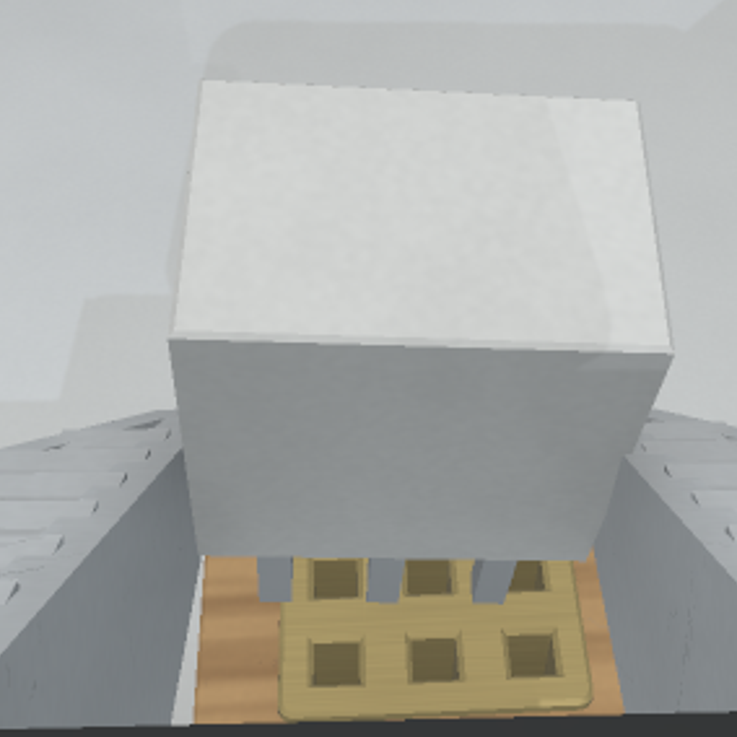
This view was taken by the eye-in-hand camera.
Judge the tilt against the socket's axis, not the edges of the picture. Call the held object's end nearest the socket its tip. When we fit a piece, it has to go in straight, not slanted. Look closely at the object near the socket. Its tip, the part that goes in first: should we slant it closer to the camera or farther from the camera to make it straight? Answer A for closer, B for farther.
A
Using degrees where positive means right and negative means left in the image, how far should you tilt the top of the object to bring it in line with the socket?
-2.8°
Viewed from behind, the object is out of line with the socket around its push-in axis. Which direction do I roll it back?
Counterclockwise
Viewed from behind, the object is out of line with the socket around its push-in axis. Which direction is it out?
Clockwise
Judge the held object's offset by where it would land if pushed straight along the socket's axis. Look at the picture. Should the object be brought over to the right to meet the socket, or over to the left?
right
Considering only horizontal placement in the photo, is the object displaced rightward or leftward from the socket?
It's displaced leftward.
